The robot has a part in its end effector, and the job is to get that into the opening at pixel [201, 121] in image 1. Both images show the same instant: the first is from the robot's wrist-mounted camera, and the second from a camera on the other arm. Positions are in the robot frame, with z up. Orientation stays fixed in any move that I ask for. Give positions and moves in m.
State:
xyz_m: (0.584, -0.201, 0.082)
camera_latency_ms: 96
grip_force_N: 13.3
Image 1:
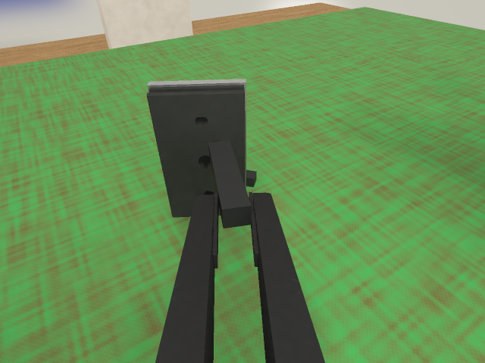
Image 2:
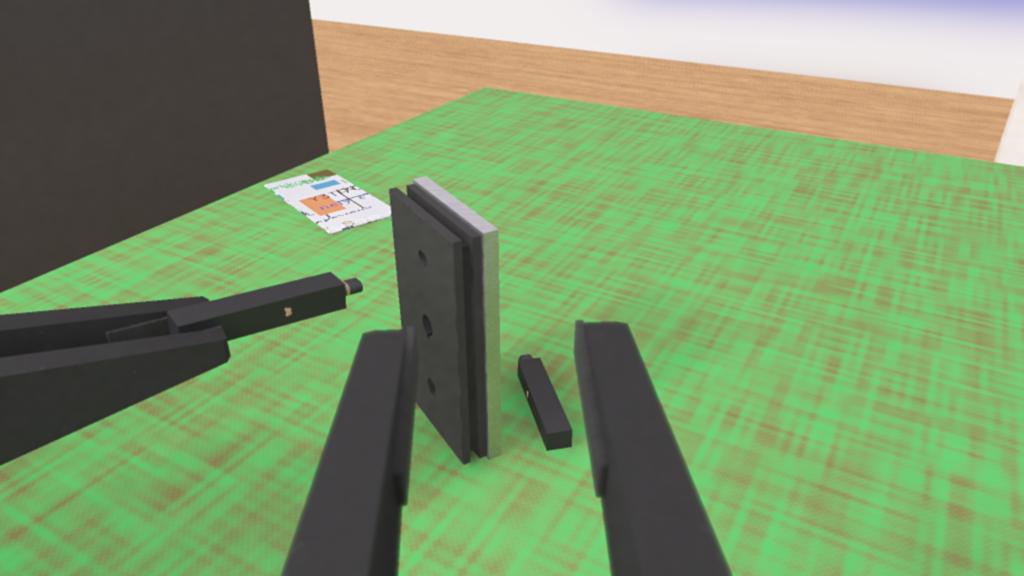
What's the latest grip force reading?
13.3 N
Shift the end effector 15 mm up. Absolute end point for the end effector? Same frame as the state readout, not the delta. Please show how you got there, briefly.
Now at (0.584, -0.201, 0.082)
Move by (0.000, 0.000, 0.015)
x: 0.584 + 0.000 = 0.584
y: -0.201 + 0.000 = -0.201
z: 0.082 + 0.015 = 0.097
=> (0.584, -0.201, 0.097)
